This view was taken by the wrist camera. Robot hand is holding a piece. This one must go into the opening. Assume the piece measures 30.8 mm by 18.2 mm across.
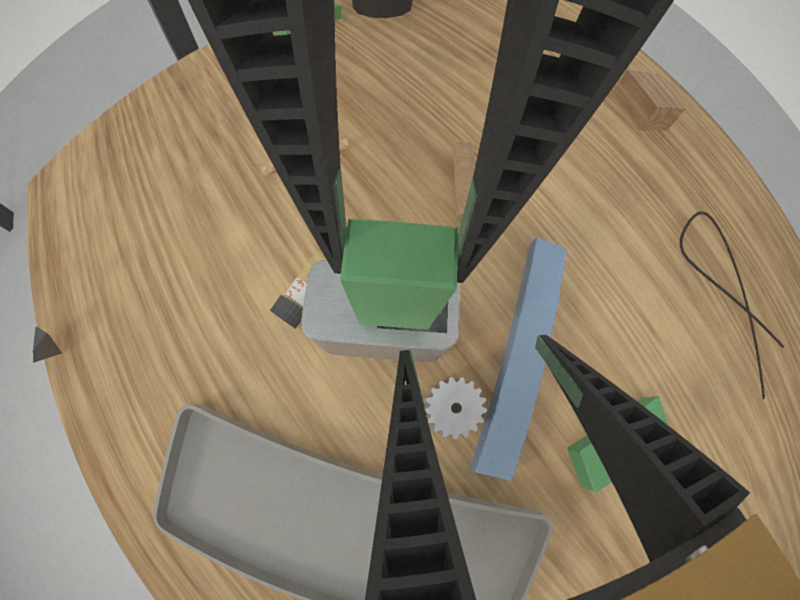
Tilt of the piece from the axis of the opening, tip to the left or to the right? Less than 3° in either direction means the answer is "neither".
neither
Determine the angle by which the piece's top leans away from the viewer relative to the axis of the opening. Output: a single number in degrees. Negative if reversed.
-3
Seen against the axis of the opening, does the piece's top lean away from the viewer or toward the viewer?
toward
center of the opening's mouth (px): [413, 310]
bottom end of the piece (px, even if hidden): [394, 307]
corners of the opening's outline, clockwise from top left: [380, 287], [448, 292], [447, 333], [376, 328]
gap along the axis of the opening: 0.07 cm
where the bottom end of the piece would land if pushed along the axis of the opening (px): [394, 308]
